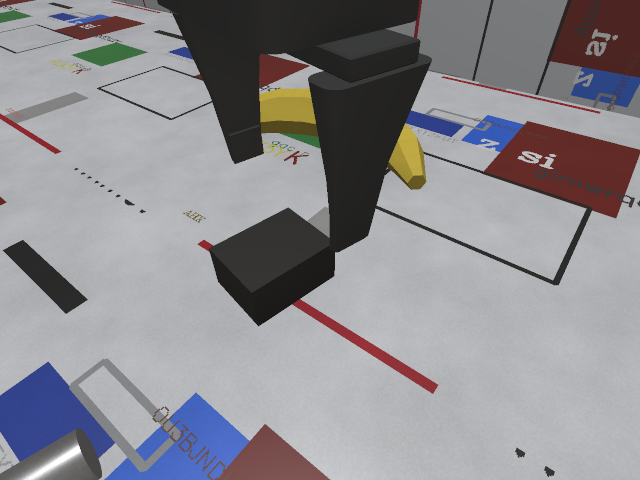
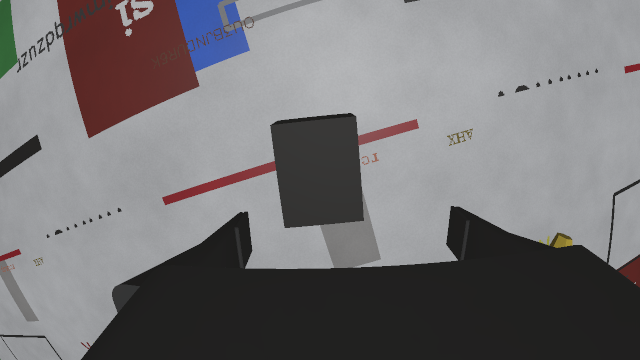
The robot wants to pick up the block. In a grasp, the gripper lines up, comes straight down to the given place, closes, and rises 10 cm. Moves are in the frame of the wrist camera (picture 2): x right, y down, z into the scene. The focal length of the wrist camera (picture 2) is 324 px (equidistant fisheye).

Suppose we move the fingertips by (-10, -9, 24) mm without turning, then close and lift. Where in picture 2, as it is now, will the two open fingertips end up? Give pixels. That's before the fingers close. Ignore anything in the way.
(239, 202) and (408, 198)

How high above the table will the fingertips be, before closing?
6 mm

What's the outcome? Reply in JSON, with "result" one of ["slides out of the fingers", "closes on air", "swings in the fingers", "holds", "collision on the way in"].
{"result": "holds"}

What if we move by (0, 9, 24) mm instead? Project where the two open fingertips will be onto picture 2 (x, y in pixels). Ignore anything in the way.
(262, 242) and (427, 237)

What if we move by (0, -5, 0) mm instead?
(250, 217) and (448, 211)

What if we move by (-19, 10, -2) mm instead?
(203, 256) and (403, 254)

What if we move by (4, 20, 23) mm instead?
(270, 267) and (435, 261)

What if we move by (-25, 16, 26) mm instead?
(212, 255) and (374, 254)
